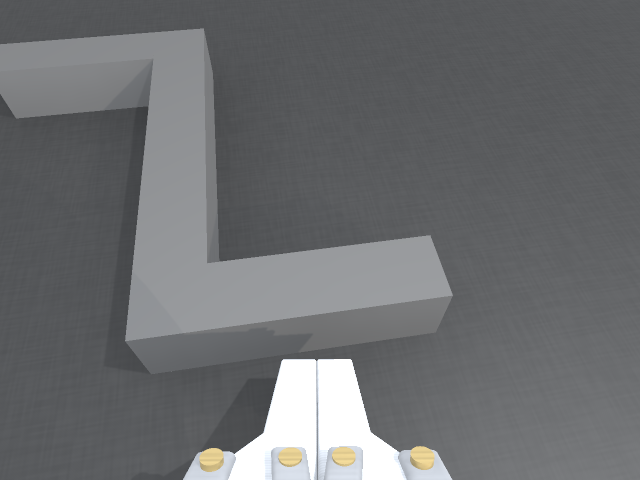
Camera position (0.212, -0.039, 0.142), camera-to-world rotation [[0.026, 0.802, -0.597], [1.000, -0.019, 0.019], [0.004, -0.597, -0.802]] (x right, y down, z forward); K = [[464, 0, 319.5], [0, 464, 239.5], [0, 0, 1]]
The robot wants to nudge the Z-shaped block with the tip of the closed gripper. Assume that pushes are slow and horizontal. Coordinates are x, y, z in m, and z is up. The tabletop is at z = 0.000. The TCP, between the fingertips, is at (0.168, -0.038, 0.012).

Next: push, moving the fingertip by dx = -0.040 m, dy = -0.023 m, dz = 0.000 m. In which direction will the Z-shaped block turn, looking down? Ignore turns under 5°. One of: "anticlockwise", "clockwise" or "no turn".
no turn
